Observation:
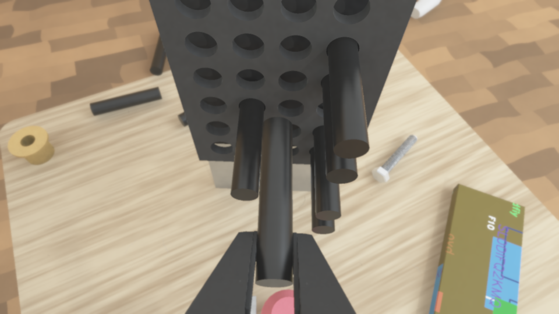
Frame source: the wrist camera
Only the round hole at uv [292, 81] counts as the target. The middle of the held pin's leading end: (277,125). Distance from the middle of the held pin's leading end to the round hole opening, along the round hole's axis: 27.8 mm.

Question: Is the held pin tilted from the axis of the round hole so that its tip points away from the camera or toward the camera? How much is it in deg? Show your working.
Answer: If it were straight, the held pin would be seen about 53° from end-on
It's seen about 54° from end-on
Its tail end leans 54 - 53 = 1° away from the camera, so its tip points toward the camera
=> Toward, 1°
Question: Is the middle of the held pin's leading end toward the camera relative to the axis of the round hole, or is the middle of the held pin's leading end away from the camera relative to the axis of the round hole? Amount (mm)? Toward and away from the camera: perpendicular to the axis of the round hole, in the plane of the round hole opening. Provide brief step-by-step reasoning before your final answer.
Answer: Tip at (277,125), round hole at (292,81)
Gap along the axis ≈ 27.8 mm
Pushed straight in, it lands at (279,74)
Its miss has a component of 6.5 px toward the camera
Scale that way ≈ 1.61 px/mm
Offset = 6.5 / 1.61 = 4.0 mm
=> Toward, 4.0 mm
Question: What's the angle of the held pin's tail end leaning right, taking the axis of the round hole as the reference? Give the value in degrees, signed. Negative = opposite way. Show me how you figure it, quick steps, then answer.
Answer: Tip at (277,125)
50 mm back along its center line: (274,250)
If it were straight, that would be at (272,249)
The difference has a component of 2.1 px right
At about 3.07 px/mm, that's 2.1 / 3.07 = 0.7 mm
Its tail end leans asin(0.7 / 50) = 1° that way, so its tip points left
=> 1
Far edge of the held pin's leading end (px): (277,134)
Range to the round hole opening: 16.8 cm
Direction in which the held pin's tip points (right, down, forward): [0.02, -0.86, 0.51]
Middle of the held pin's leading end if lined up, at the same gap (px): (292,132)
